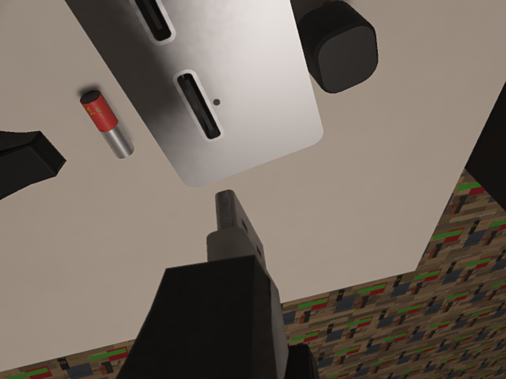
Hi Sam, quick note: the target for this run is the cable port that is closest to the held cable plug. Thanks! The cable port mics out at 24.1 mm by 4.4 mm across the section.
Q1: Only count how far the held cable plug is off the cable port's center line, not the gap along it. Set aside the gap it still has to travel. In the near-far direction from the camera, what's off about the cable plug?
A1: It's too far from the camera.
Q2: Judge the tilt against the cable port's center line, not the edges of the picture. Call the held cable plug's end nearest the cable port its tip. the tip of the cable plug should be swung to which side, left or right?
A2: left
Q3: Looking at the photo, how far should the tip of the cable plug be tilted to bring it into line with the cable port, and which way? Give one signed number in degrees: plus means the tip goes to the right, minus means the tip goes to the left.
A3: -5°
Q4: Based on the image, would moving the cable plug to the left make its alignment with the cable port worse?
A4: No
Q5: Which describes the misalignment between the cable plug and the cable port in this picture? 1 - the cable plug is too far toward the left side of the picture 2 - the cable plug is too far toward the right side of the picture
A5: 2
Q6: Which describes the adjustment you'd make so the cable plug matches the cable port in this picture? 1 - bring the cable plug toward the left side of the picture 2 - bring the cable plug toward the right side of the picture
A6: 1
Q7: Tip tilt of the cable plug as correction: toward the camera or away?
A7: As correction, the tip should be tilted 2° away from the camera.
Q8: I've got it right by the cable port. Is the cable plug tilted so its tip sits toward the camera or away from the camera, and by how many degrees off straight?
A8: Tip toward the camera, 2°
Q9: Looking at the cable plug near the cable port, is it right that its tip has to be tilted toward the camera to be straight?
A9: No
